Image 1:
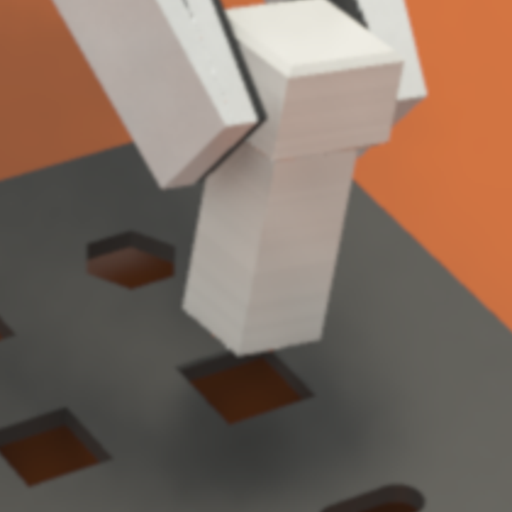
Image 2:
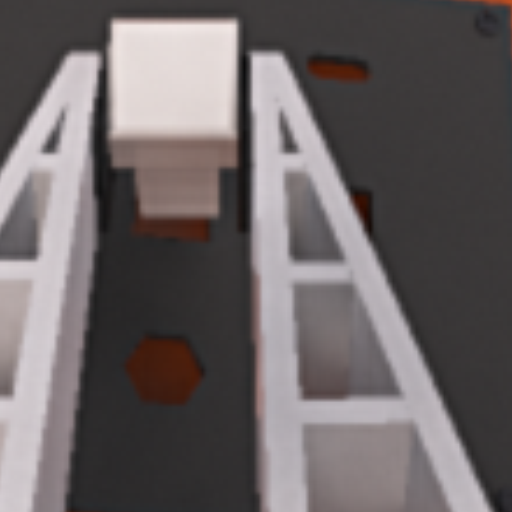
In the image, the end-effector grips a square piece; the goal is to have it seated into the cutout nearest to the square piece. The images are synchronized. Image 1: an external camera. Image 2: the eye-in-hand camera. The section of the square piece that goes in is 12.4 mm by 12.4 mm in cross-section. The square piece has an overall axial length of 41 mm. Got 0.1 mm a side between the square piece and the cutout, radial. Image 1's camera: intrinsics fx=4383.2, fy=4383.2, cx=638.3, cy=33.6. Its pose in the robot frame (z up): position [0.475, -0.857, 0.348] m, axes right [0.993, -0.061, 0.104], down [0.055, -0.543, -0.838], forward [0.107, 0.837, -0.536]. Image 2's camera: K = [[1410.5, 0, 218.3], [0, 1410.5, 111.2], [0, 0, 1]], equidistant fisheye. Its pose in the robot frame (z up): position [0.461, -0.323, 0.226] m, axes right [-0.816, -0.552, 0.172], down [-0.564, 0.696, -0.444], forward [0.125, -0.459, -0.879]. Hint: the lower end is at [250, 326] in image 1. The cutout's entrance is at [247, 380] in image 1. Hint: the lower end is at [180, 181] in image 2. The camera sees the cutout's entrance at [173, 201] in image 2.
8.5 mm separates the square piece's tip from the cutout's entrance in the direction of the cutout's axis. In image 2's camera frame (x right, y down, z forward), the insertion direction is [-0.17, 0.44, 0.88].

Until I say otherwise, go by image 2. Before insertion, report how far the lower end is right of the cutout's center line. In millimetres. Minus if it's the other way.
0
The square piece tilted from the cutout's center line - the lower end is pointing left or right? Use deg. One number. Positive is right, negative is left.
8.3
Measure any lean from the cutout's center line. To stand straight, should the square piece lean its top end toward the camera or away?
away
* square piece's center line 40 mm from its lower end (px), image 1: [305, 38]
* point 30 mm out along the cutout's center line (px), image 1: [261, 185]
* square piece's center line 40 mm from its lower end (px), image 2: [173, 77]
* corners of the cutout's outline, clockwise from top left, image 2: [137, 163], [212, 171], [209, 240], [133, 233]
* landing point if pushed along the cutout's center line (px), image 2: [173, 202]
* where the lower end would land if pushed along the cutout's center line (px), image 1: [247, 380]
